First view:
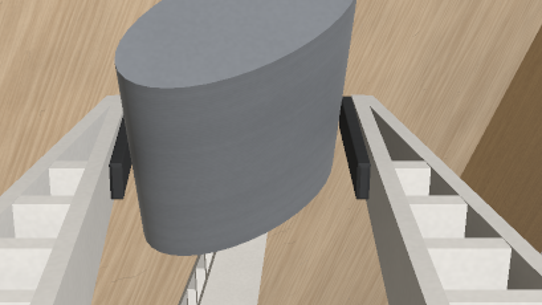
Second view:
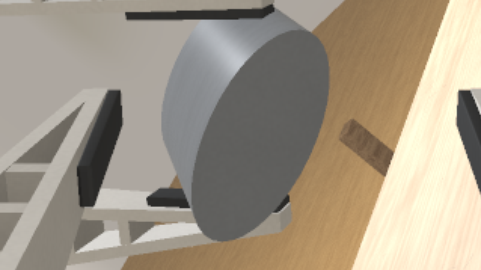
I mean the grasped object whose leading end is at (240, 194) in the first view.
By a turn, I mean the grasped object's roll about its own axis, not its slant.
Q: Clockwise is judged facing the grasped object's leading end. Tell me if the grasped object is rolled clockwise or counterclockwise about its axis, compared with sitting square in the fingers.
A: clockwise
